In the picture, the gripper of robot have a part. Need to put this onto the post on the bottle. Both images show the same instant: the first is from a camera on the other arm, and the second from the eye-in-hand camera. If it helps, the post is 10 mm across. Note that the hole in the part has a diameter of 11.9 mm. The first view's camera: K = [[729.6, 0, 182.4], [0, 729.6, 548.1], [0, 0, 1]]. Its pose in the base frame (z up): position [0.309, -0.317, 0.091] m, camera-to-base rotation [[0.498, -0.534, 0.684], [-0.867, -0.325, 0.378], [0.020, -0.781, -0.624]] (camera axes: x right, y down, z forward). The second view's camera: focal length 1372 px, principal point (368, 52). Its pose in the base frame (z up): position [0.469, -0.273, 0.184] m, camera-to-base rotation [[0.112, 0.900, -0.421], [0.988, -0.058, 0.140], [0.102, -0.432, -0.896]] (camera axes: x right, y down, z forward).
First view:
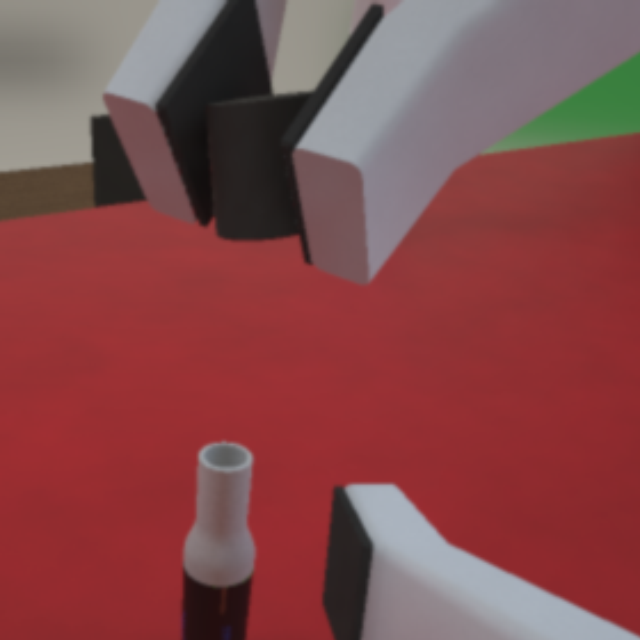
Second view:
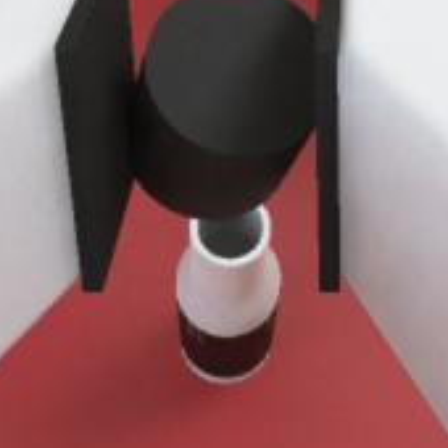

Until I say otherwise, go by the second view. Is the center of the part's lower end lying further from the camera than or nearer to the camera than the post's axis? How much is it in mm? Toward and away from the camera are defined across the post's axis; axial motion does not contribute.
4 mm nearer
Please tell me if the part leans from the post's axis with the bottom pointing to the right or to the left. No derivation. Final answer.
Left
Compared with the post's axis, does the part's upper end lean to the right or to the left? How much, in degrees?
9 degrees right
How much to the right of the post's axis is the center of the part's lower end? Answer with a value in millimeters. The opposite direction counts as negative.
-3
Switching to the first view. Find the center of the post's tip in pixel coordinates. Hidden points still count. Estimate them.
(225, 456)
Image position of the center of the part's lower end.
(269, 229)
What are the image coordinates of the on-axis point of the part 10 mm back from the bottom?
(265, 157)
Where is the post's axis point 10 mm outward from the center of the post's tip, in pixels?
(228, 407)
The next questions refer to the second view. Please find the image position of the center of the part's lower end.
(208, 140)
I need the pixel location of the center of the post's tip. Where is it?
(230, 227)
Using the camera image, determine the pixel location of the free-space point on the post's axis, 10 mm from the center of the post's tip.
(231, 200)
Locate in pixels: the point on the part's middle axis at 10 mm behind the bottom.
(225, 100)
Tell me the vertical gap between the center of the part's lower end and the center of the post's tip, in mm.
39
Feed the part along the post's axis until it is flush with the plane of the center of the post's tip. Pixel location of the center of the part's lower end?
(209, 261)
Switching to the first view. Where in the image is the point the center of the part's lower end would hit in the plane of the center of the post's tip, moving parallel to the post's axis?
(249, 450)
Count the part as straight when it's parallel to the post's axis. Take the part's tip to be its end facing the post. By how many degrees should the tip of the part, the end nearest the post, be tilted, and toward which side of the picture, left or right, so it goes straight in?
8° to the left
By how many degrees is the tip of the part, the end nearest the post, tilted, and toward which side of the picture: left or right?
8° to the right
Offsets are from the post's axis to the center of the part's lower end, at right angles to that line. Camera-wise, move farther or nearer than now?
Nearer
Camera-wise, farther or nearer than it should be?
Farther
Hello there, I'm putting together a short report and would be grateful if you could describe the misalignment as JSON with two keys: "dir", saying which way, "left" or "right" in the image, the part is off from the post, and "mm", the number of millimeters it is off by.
{"dir": "right", "mm": 4}
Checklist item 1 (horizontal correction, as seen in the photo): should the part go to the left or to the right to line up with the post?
Left
